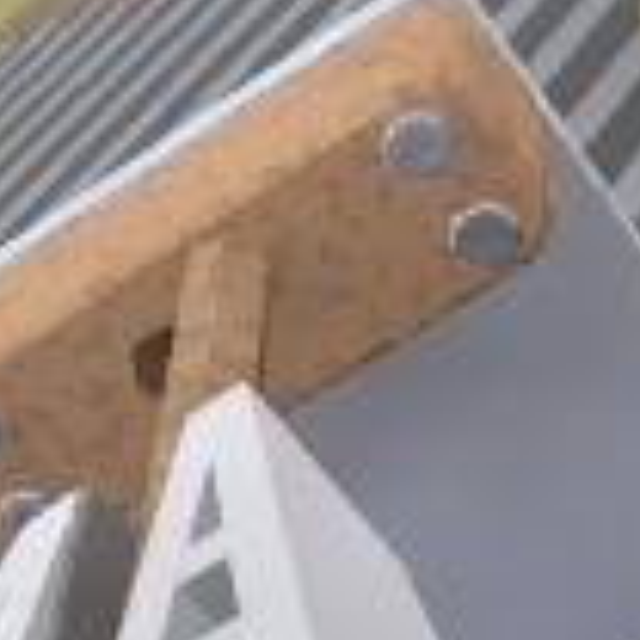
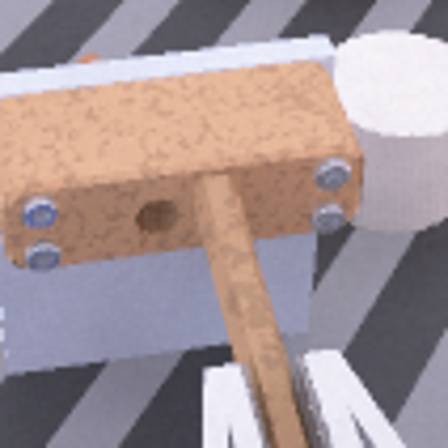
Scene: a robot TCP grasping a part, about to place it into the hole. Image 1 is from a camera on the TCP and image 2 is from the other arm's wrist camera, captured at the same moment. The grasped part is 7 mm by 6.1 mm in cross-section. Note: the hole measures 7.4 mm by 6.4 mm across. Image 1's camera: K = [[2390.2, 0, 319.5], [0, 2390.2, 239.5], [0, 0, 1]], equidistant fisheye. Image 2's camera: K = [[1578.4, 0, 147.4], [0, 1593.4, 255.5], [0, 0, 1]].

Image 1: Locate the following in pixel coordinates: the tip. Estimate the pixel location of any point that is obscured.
(231, 273)

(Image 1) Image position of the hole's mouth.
(175, 367)

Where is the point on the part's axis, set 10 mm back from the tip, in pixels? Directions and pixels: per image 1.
(223, 331)

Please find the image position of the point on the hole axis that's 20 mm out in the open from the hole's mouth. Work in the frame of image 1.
(151, 490)

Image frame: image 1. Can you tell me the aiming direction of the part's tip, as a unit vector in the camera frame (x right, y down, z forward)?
[0.03, -0.41, 0.91]

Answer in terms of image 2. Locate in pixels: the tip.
(213, 191)

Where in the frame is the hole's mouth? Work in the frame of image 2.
(157, 217)

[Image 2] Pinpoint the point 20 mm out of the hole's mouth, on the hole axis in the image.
(184, 316)

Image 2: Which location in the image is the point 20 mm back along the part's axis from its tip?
(242, 292)

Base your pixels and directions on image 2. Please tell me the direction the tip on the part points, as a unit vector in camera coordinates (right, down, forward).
[-0.17, -0.72, 0.67]

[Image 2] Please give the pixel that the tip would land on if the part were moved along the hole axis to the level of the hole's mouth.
(213, 189)

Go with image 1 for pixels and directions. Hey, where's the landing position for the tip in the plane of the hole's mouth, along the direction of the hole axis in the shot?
(231, 271)

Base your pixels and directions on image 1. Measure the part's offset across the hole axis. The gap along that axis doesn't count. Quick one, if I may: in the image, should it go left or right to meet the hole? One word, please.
left

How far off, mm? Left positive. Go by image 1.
-2.9 mm

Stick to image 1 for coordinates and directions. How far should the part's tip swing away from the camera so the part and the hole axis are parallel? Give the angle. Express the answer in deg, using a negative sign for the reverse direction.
1.6

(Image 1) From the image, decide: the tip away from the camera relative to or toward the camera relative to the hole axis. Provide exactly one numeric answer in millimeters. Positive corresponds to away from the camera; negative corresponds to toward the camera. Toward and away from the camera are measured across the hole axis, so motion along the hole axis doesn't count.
-8.8

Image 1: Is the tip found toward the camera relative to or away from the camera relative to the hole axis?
Toward

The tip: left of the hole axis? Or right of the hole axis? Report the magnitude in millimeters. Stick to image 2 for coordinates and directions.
Right, 9.0 mm
